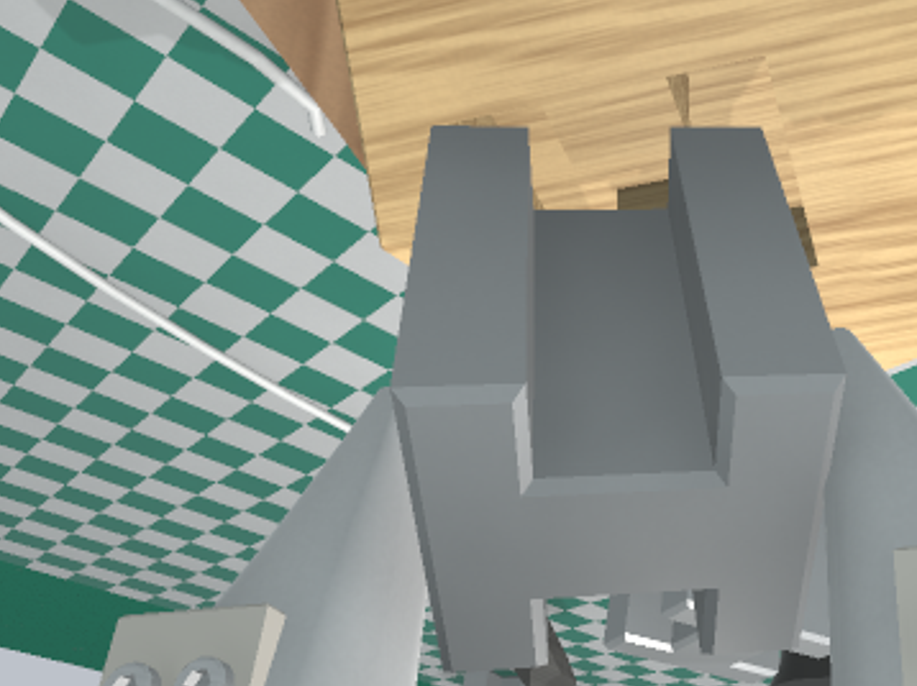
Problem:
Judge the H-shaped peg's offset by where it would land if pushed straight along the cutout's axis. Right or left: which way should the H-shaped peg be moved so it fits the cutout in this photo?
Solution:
right
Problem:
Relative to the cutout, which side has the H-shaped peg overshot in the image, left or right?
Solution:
Left
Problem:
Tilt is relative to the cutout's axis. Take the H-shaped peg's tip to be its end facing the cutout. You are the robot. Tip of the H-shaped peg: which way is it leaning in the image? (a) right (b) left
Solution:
b
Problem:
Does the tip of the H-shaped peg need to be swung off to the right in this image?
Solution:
Yes.
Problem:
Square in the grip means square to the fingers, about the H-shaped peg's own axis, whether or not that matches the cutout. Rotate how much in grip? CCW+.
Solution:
+16°
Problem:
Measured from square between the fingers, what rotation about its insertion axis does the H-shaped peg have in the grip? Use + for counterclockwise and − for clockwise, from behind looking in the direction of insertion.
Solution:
-16°
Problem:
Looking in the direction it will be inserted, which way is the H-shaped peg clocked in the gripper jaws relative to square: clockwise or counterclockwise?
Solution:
Clockwise
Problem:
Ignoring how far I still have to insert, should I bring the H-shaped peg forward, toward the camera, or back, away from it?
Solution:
I should bring it forward.
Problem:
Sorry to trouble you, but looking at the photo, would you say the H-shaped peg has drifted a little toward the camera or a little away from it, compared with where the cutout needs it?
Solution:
away
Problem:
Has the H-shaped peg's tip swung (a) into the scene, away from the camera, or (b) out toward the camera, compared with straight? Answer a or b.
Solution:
a
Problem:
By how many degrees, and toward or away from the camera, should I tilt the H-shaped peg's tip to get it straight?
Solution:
19 degrees, toward the camera.
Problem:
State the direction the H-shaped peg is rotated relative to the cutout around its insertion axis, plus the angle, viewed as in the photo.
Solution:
clockwise, 19°
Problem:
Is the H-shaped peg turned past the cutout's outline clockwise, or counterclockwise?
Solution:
clockwise
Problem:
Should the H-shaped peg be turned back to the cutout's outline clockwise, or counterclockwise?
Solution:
counterclockwise
